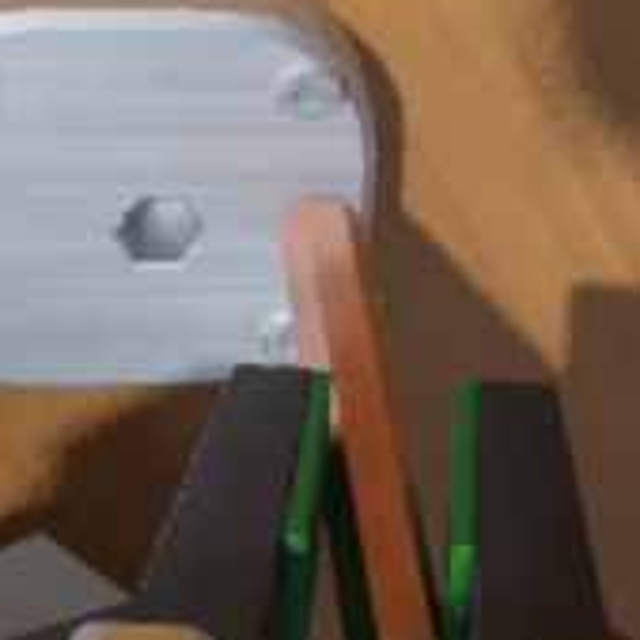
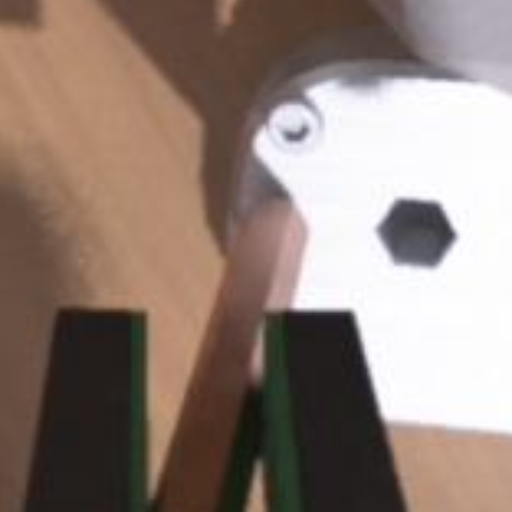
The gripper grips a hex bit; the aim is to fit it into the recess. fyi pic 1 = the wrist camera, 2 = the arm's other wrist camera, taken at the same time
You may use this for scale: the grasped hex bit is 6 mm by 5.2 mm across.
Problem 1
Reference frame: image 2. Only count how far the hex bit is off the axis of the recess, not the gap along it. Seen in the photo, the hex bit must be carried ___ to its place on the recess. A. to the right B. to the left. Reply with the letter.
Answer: A

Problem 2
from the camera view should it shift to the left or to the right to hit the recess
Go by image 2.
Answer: to the right

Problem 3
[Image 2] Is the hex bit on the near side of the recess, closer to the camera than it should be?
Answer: No

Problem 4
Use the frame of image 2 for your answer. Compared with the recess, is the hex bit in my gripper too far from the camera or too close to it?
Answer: It's too far from the camera.

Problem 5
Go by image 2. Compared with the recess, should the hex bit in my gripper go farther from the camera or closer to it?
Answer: It should go closer to the camera.
